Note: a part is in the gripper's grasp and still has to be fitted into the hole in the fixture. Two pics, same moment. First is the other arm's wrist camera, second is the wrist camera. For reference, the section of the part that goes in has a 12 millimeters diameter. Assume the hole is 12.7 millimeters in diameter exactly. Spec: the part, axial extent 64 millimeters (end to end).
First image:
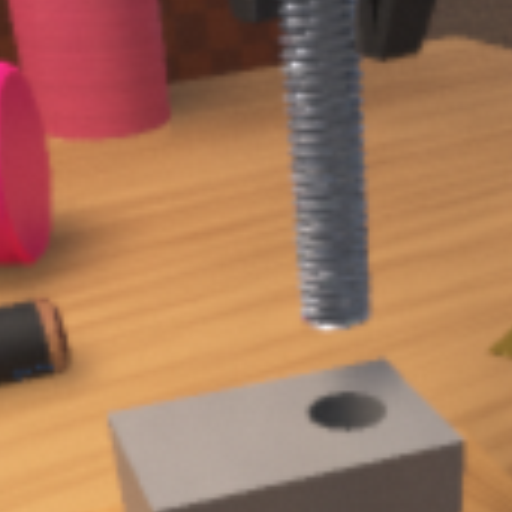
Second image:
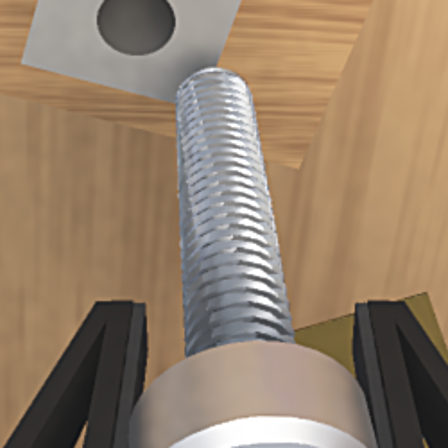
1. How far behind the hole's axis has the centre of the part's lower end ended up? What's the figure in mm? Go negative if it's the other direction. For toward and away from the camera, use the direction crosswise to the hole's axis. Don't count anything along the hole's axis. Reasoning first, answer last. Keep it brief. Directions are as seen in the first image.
The first image: leading end at (336, 317), hole at (347, 411)
The second image: leading end at (213, 97), hole at (136, 21)
Let g be the gap along the axis, d the offset away from the first image's camera, and s the offset to the right in the first image
s ≈ -1.4 mm
In the first image it looks 15.5 mm out along the axis: 0.87 g + 0.49 d = 15.5
In the second image it looks 13.5 mm across the axis (right is positive): 0.87 d - 0.5 s = 13.5
Solving: g = 9.5 mm, d = 14.7 mm
=> 14.7
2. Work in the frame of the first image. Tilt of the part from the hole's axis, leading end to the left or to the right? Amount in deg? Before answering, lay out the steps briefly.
Leading end at (336, 317)
30 mm back along its center line: (325, 128)
If it were straight, that would be at (331, 129)
The difference has a component of 5.9 px to the left
At about 6.71 px/mm, that's 5.9 / 6.71 = 0.9 mm
Its back end leans asin(0.9 / 30) = 2° that way, so its leading end points to the right
=> right, 2 deg
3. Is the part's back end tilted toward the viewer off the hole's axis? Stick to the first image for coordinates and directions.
no
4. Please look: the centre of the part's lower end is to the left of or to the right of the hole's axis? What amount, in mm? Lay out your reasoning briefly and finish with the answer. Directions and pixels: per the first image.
Leading end at (336, 317), hole at (347, 411)
Gap along the axis ≈ 9.5 mm
Pushed straight in, it lands at (337, 369)
Its miss has a component of 8.7 px to the left
Scale that way ≈ 6.03 px/mm
Offset = 8.7 / 6.03 = 1.4 mm
=> left, 1.4 mm
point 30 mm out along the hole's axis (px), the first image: (343, 227)
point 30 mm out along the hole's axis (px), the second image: (119, 133)
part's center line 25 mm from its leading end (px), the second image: (225, 207)
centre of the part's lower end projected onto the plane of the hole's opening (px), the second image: (212, 65)
